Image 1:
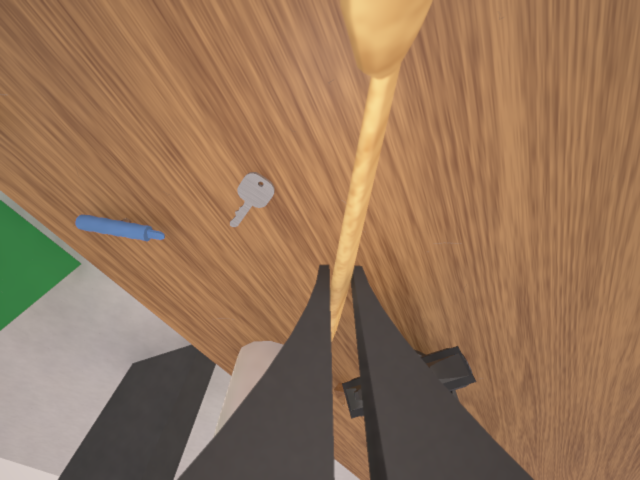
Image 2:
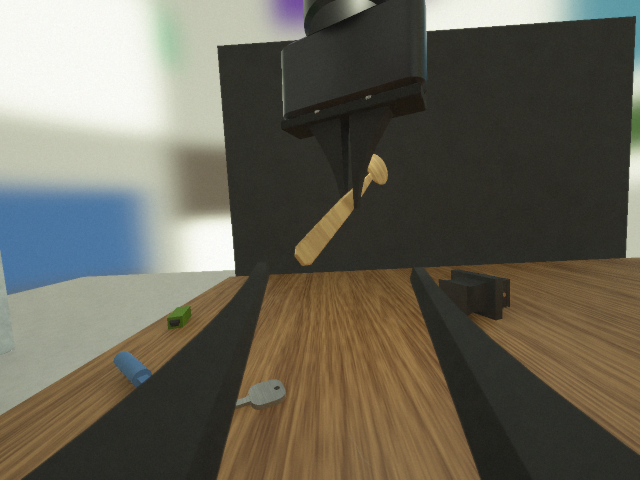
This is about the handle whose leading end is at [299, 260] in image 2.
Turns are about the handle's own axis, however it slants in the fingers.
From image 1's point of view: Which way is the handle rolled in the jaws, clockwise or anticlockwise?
Clockwise

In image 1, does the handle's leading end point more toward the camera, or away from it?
Away

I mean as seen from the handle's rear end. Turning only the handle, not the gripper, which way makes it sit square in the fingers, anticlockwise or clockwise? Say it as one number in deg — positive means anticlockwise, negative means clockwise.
23.9

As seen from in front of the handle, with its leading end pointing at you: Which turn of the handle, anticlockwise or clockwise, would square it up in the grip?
Clockwise

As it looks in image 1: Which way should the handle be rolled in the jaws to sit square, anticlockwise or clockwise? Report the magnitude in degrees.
Anticlockwise, 23.9°
